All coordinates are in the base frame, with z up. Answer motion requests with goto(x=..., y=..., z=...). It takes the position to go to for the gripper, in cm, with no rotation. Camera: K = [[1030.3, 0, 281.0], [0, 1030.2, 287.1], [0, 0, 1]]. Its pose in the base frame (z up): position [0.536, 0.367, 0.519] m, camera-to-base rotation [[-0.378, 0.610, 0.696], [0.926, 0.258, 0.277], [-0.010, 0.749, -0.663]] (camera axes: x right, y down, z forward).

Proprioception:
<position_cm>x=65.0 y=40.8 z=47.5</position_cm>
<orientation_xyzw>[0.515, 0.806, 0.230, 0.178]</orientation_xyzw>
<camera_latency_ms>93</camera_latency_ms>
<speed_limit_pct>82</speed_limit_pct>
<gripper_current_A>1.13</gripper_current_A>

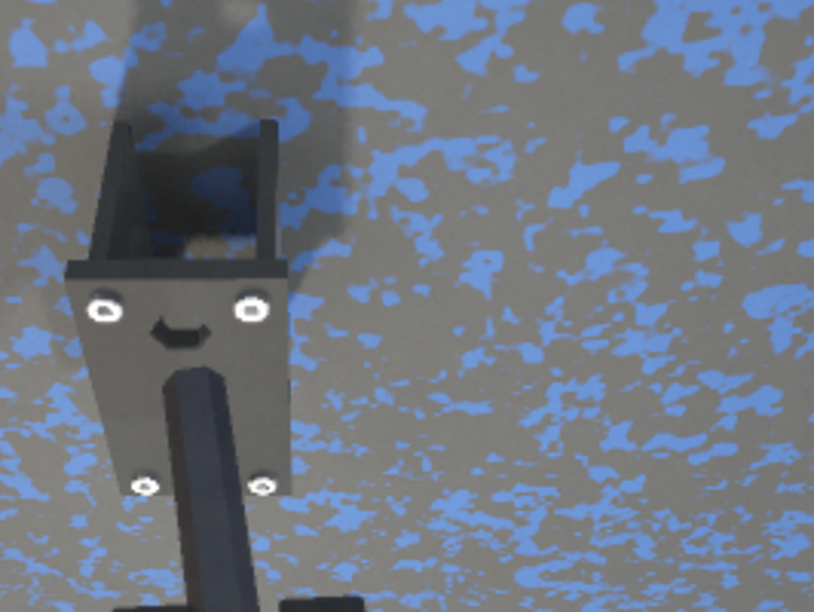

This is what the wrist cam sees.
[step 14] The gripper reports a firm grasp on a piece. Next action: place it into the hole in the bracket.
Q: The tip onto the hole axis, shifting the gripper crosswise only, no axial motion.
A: goto(x=66.4, y=40.9, z=47.5)
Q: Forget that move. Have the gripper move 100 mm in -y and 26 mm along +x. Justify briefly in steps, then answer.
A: Now at x=65.0 y=40.8 z=47.5
Move by x=2.6 y=-10.0 z=0.0
x: 65.0 + 2.6 = 67.6
y: 40.8 - 10.0 = 30.8
z: 47.5 + 0.0 = 47.5
So: goto(x=67.6, y=30.8, z=47.5)
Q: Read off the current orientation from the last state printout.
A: [0.515, 0.806, 0.230, 0.178]
